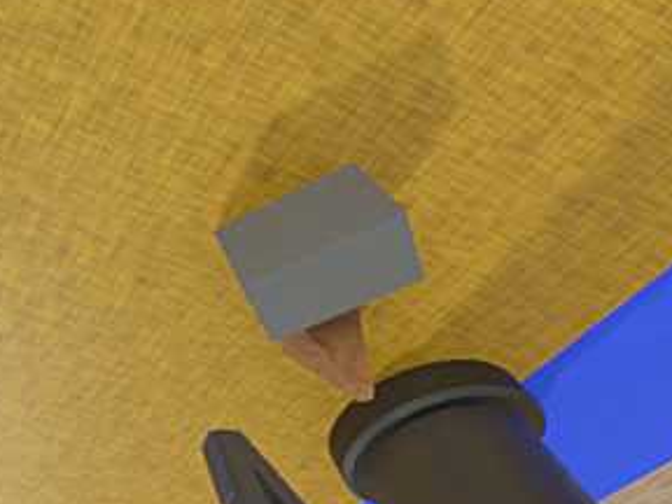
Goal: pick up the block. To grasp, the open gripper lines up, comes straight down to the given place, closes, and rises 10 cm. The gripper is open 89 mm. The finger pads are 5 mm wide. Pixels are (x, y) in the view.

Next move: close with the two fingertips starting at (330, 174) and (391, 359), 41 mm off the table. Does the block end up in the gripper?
No
